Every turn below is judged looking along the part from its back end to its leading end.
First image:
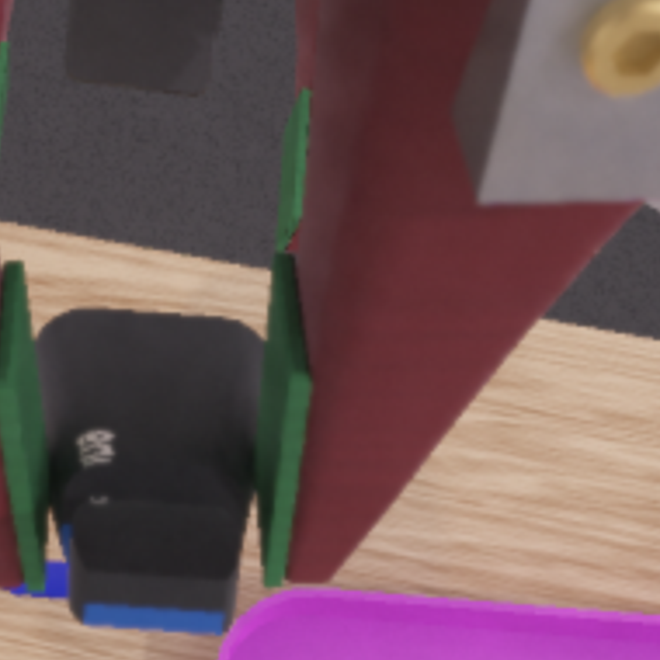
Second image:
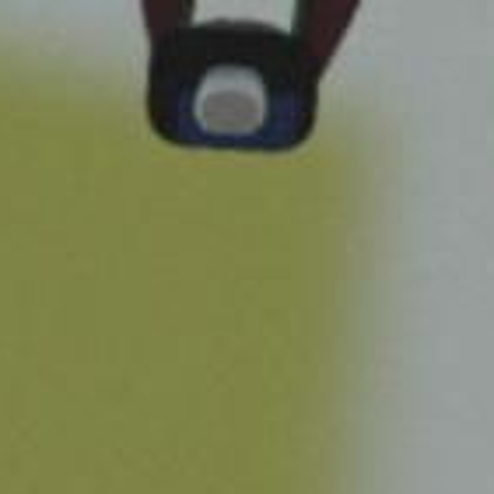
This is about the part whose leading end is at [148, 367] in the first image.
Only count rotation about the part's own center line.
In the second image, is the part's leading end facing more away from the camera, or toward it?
toward
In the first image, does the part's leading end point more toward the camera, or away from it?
away
